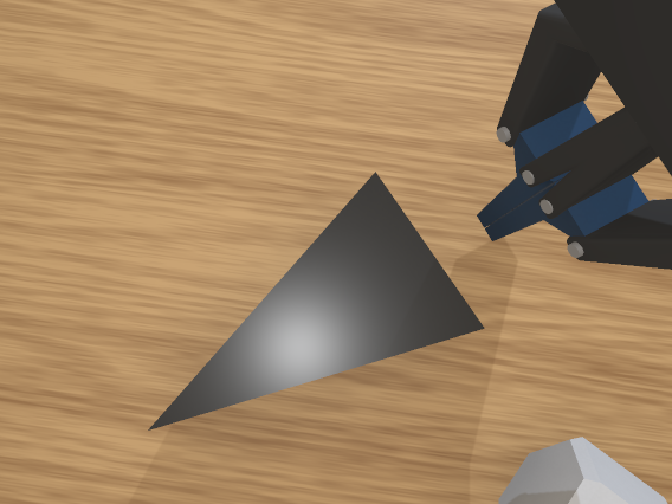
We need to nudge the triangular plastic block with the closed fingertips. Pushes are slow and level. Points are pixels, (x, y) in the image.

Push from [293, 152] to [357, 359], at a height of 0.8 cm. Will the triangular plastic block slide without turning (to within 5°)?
No
